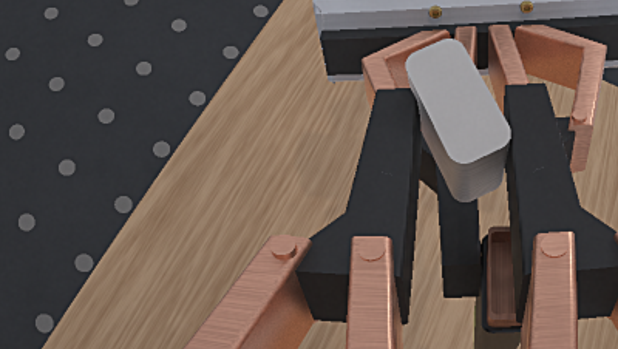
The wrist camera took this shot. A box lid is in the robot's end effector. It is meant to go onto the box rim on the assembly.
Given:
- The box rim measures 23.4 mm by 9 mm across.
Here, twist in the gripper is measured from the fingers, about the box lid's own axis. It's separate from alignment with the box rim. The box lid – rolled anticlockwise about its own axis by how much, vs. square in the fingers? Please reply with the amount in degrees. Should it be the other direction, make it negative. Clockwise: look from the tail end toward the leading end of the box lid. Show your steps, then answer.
Across its leading end, its midline runs from (434, 159) to (483, 137)
Square in the fingers, that would run from (432, 149) to (485, 147)
So it's rolled about 25° anticlockwise
So: 25
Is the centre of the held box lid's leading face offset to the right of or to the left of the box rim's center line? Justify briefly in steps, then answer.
Leading end at (459, 148), box rim at (508, 271)
Gap along the axis ≈ 2.4 mm
Pushed straight on, it lands at (459, 153)
Its miss has a component of 57.3 px to the left
Scale that way ≈ 4.08 px/mm
Offset = 57.3 / 4.08 = 14.0 mm
So: left
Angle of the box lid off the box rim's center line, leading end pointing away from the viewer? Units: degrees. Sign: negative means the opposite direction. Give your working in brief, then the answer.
Leading end at (459, 148)
30 mm back along its center line: (456, 100)
If it were straight, that would be at (457, 80)
The difference has a component of 18.8 px toward the viewer
At about 3.87 px/mm, that's 18.8 / 3.87 = 4.9 mm
Its tail end leans asin(4.9 / 30) = 9° that way, so its leading end points away from the viewer
So: 9
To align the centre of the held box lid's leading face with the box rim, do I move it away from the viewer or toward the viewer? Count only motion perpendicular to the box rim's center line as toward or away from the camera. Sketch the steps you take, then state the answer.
Leading end at (459, 148), box rim at (508, 271)
Gap along the axis ≈ 2.4 mm
Pushed straight on, it lands at (459, 153)
Its miss has a component of 116.4 px away from the viewer
Scale that way ≈ 3.7 px/mm
Offset = 116.4 / 3.7 = 31.5 mm
So: toward
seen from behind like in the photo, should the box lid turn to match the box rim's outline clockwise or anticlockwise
clockwise
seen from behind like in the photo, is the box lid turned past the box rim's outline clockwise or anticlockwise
anticlockwise
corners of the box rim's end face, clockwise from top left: (487, 226), (524, 225), (528, 318), (488, 320)
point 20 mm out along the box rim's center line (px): (514, 243)
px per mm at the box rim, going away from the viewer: 4.0
